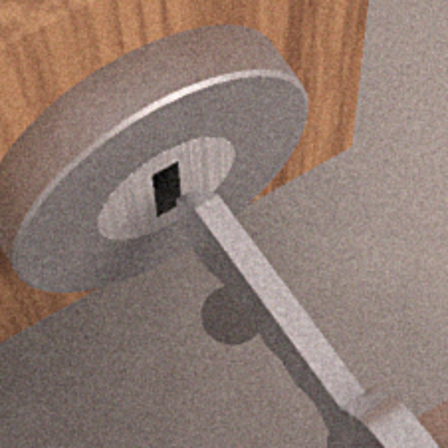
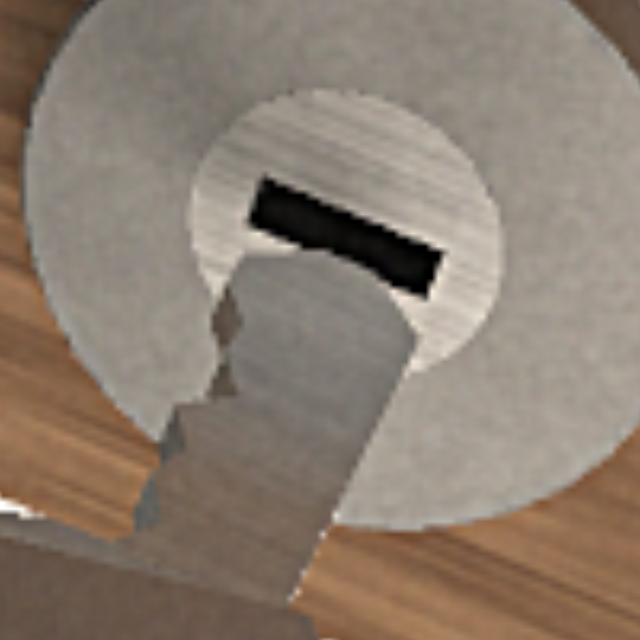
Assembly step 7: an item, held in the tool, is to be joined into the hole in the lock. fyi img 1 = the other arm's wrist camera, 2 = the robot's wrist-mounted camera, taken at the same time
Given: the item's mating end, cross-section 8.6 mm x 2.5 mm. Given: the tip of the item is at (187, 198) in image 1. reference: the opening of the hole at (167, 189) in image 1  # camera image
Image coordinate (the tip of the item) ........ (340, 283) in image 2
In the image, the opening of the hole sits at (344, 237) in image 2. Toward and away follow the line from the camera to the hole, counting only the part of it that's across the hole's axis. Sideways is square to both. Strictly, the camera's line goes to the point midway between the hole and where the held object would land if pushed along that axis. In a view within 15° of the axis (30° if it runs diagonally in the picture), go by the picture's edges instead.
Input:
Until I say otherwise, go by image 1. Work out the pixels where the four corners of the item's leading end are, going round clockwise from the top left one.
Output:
(176, 199), (199, 185), (198, 198), (176, 211)
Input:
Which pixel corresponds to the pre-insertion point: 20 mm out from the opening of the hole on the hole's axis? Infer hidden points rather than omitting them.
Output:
(282, 365)
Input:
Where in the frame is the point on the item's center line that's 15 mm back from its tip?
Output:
(281, 326)
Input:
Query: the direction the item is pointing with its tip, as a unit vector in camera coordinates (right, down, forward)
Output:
[-0.56, -0.72, 0.41]
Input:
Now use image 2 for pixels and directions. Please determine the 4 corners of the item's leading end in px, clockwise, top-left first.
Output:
(323, 249), (376, 274), (357, 316), (305, 291)
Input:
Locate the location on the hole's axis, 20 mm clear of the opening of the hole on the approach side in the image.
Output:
(216, 464)
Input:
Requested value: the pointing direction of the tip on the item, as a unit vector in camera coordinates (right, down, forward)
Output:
[0.33, -0.49, 0.80]
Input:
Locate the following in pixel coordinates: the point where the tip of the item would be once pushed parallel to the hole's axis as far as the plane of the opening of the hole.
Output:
(352, 261)
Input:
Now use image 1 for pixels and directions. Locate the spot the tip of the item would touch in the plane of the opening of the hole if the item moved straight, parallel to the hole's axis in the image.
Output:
(175, 180)
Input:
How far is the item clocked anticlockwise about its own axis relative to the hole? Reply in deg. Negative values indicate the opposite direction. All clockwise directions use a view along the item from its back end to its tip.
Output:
-2.8
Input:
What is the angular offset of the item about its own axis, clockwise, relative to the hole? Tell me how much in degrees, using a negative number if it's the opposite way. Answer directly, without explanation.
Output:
2.8
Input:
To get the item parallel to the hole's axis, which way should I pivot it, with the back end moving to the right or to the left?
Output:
Left
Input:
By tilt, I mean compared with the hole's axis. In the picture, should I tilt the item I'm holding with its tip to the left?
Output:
No
